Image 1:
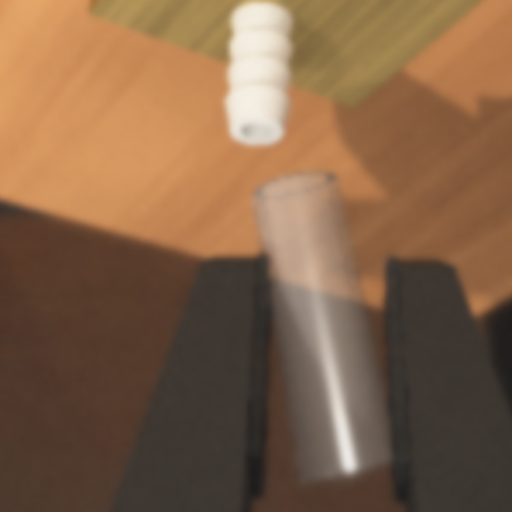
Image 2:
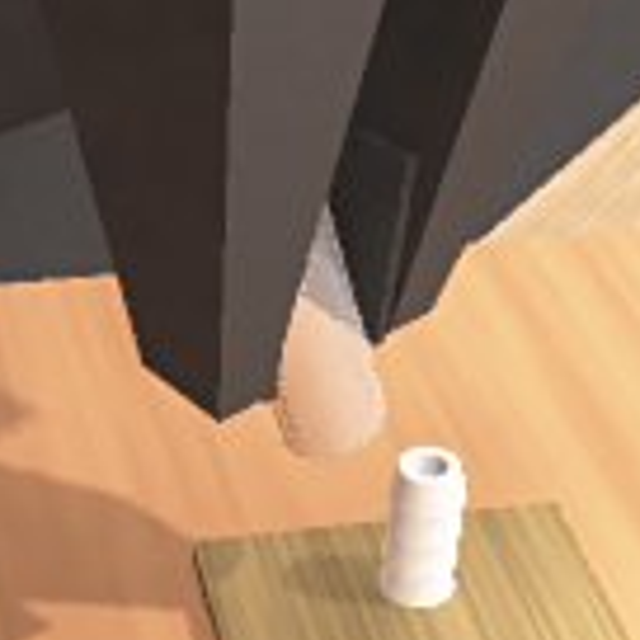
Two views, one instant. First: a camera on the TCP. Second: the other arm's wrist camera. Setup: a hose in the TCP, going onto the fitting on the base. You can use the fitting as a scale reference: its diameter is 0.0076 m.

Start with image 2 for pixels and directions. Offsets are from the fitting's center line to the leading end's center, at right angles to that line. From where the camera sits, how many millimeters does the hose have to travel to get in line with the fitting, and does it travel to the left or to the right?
9 mm, to the right

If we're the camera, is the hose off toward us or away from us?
away from us

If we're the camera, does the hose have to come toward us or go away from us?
toward us

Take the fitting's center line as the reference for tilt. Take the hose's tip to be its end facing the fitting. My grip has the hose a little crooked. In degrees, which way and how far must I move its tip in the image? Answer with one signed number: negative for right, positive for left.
18°

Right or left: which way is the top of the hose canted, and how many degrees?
Left, 18 degrees
